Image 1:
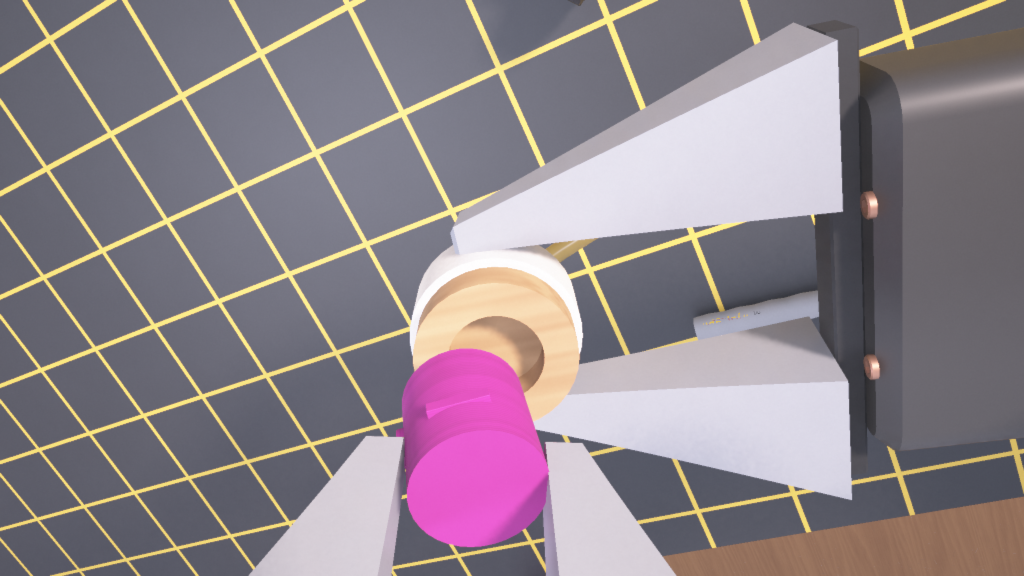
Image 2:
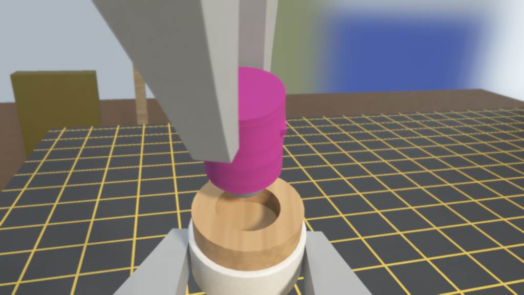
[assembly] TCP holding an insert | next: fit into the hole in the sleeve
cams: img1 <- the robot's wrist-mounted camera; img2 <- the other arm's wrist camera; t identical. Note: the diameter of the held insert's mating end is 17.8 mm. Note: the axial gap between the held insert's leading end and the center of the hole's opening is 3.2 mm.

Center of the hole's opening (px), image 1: [496, 359]
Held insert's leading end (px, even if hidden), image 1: [459, 381]
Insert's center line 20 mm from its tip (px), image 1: [470, 442]
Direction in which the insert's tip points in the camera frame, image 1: [-0.16, -0.41, 0.90]
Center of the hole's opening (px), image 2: [248, 206]
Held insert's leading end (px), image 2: [244, 180]
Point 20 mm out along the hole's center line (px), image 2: [249, 150]
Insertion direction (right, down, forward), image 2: [-0.04, 0.81, 0.58]
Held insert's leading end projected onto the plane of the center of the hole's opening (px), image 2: [244, 188]
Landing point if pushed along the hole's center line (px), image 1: [459, 372]
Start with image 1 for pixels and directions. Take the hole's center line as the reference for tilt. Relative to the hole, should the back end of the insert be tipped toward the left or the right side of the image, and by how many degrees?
Toward the left side, 8 degrees
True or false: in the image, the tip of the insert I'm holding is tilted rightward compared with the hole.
False
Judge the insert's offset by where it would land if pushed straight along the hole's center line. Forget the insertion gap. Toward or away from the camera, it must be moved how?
Toward the camera
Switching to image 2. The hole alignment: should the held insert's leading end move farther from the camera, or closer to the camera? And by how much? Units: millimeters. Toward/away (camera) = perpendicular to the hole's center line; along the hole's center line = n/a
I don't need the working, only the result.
7.7 mm closer
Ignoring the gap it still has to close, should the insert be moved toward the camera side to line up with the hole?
Yes
